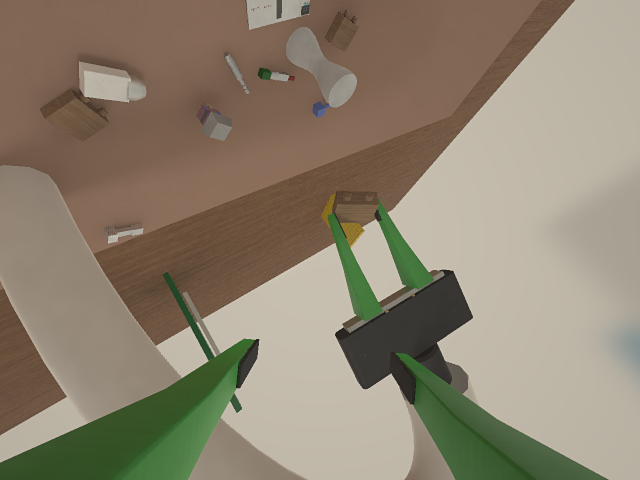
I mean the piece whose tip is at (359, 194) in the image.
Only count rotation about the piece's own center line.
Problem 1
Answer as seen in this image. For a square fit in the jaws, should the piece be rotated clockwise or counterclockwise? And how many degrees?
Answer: 28° counterclockwise
